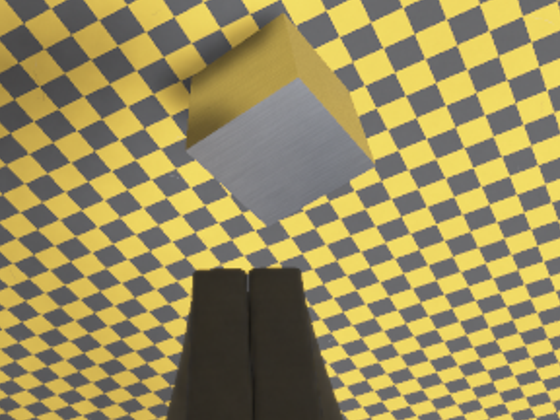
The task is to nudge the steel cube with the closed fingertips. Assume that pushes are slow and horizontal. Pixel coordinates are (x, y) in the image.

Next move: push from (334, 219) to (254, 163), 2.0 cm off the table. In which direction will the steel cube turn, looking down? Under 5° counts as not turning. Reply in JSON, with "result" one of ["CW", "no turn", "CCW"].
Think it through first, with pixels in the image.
In the image, it goes mostly left.
The center of mass is at (275, 117). Projected to the push's height, it's at (274, 111).
The push's line passes below the center of mass.
Pushing left, below the center of mass, turns it clockwise.
Answer: {"result": "CW"}
